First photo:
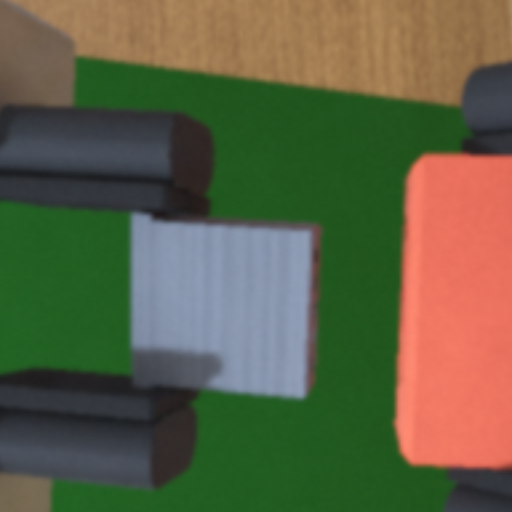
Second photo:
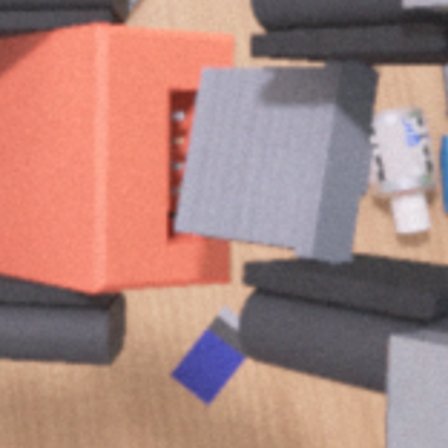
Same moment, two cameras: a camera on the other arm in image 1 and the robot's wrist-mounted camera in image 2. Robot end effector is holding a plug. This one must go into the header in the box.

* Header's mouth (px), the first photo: (403,297)
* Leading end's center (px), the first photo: (314,310)
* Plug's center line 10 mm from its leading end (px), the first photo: (223,304)
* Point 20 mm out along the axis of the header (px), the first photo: (225,291)
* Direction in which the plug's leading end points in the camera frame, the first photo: [0.98, 0.08, -0.17]
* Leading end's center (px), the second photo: (204,153)
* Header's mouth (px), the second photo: (188,166)
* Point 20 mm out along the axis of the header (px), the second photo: (306,170)
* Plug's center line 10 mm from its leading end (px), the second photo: (273,157)
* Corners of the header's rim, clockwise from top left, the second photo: (168,87), (209,89), (207,243), (166,244)
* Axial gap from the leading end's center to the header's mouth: 9.7 mm
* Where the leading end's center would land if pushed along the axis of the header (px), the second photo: (152,152)
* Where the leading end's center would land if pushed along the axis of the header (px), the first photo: (405,314)
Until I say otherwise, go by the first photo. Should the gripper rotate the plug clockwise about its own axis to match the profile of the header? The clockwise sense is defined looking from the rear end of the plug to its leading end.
No
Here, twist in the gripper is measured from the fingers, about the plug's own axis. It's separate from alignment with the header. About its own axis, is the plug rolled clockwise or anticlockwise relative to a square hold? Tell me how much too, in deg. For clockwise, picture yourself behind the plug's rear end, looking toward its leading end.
11° clockwise
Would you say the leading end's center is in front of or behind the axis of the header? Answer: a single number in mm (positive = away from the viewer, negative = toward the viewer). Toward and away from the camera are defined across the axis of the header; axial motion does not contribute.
-5.4
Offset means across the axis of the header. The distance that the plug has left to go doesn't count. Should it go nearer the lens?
No
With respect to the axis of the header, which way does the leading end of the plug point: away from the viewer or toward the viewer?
Toward
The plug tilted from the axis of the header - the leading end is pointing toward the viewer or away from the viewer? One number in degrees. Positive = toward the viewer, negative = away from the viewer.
6
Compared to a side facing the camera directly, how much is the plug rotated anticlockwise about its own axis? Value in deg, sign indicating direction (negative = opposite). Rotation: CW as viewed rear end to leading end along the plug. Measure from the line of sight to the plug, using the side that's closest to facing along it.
-13
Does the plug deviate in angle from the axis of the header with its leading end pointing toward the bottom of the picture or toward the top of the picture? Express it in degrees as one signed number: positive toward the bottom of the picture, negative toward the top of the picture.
2
